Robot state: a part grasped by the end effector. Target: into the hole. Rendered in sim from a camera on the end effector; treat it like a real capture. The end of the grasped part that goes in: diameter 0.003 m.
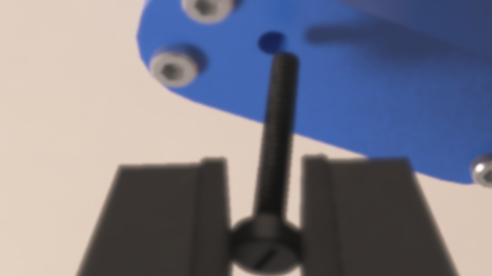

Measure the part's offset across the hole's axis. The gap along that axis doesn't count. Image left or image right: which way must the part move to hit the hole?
Image left

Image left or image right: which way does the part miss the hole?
Image right

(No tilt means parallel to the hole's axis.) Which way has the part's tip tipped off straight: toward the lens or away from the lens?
Toward the lens, by 3°.

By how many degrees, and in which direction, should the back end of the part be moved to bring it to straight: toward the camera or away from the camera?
3°, toward the camera

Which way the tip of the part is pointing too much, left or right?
It points too much to the right.

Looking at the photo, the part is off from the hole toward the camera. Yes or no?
Yes
